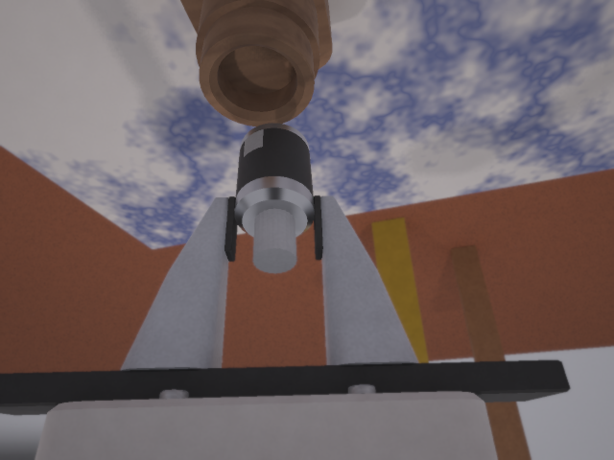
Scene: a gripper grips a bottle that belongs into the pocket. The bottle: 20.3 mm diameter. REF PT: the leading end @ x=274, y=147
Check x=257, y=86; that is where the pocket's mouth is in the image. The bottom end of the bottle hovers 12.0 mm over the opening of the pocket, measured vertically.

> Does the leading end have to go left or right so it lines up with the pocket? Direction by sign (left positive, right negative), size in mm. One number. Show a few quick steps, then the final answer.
Leading end at x=274, y=147, pocket at x=257, y=86
Gap along the axis ≈ 12.0 mm
Pushed straight in, it lands at x=275, y=118
Its miss has a component of 18.8 px right
Scale that way ≈ 3.37 px/mm
Offset = 18.8 / 3.37 = 5.6 mm
Answer: 5.6
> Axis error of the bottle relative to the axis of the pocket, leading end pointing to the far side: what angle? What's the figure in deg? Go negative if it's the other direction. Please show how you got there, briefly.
Leading end at x=274, y=147
30 mm back along its center line: x=274, y=224
If it were straight, that would be at x=273, y=236
The difference has a component of 10.4 px to the near side
At about 1.93 px/mm, that's 10.4 / 1.93 = 5.4 mm
Its back end leans asin(5.4 / 30) = 10° that way, so its leading end points to the far side
Answer: 10
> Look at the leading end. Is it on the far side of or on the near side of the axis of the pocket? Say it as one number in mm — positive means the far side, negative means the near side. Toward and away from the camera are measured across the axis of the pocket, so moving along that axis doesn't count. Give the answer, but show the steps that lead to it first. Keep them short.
Leading end at x=274, y=147, pocket at x=257, y=86
Gap along the axis ≈ 12.0 mm
Pushed straight in, it lands at x=275, y=118
Its miss has a component of 30.3 px to the far side
Scale that way ≈ 2.59 px/mm
Offset = 30.3 / 2.59 = 11.7 mm
Answer: 11.7
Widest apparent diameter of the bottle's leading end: 55 px
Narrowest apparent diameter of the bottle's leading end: 44 px
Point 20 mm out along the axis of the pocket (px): x=254, y=139
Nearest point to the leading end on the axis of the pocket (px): x=255, y=117
